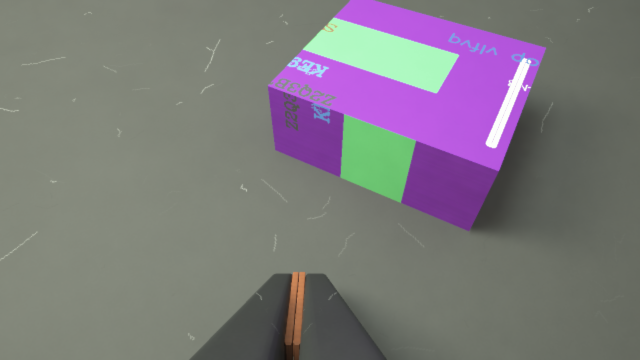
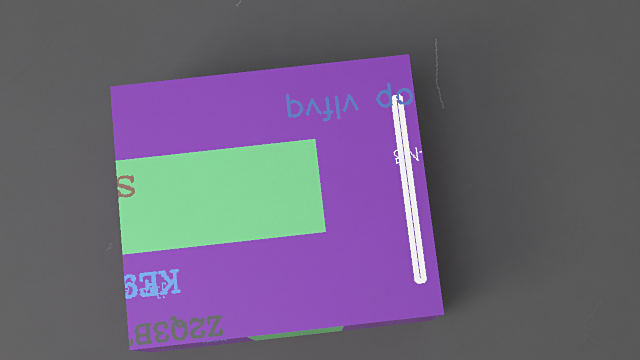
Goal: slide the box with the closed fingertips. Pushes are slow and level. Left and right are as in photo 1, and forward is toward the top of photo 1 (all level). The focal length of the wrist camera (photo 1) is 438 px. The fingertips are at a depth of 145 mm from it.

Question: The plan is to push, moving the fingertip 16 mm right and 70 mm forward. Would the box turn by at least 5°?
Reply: Yes.

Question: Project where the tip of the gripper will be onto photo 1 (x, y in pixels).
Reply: (341, 130)

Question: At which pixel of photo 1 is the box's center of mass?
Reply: (406, 100)

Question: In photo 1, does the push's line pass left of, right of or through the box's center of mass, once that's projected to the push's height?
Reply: Left of it

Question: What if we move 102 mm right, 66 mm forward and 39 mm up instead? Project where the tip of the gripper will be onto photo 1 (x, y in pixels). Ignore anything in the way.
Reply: (588, 60)
